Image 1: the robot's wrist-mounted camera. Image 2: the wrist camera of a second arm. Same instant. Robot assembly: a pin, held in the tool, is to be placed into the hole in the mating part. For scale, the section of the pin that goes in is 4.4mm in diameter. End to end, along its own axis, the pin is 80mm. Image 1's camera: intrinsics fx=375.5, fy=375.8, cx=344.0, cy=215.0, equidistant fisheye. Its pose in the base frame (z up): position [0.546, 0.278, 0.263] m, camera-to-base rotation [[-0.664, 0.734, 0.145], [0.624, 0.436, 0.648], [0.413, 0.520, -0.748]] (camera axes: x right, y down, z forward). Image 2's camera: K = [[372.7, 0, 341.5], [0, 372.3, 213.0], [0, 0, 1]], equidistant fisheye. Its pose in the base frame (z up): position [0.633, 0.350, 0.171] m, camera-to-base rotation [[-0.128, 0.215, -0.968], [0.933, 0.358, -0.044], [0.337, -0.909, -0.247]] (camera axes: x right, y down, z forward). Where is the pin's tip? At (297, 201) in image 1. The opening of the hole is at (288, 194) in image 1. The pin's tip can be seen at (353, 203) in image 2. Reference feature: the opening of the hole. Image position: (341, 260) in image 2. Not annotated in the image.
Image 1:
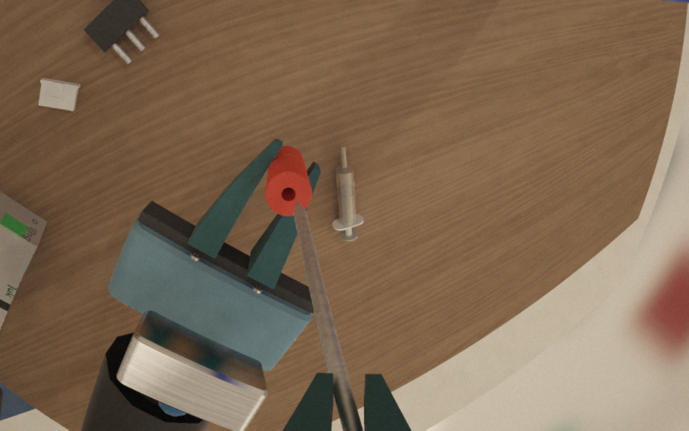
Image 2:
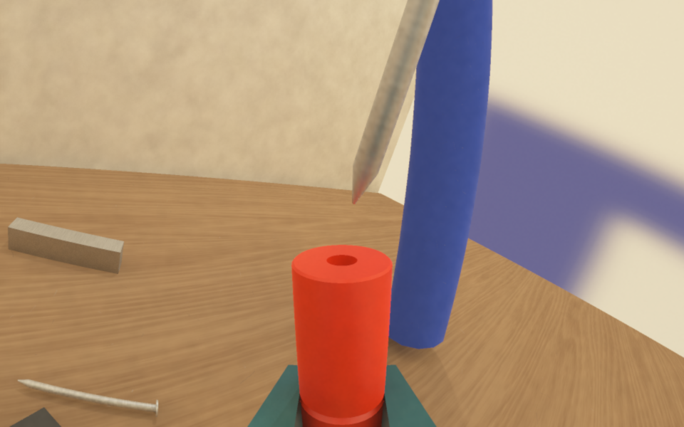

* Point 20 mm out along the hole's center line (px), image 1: (290, 213)
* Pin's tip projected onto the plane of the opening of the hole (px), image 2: (353, 256)
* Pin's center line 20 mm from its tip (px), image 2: (392, 91)
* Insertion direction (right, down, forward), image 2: [0.00, 0.97, 0.24]
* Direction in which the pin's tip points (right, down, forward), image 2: [-0.28, 0.84, 0.47]
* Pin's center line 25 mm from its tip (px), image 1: (309, 255)
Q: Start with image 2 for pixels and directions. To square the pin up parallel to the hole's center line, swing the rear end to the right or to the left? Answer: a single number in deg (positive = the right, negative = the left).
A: -16.6
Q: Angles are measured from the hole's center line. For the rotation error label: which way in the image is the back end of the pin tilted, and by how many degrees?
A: Right, 16.6°
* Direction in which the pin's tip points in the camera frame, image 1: [-0.23, -0.67, 0.70]
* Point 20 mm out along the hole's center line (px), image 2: (341, 142)
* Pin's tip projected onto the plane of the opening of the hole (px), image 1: (296, 192)
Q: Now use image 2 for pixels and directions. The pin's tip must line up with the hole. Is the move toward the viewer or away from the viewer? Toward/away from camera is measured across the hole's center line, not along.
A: Toward
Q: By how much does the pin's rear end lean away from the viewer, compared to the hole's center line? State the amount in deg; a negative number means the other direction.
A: -15.2
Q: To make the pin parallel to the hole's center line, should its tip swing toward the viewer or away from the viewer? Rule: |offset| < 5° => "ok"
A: Toward
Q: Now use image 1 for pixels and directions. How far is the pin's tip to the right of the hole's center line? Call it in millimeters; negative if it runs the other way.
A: 2.8
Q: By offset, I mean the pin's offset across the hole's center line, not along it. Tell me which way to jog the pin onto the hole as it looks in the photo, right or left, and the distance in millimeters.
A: Left, 2.8 millimeters
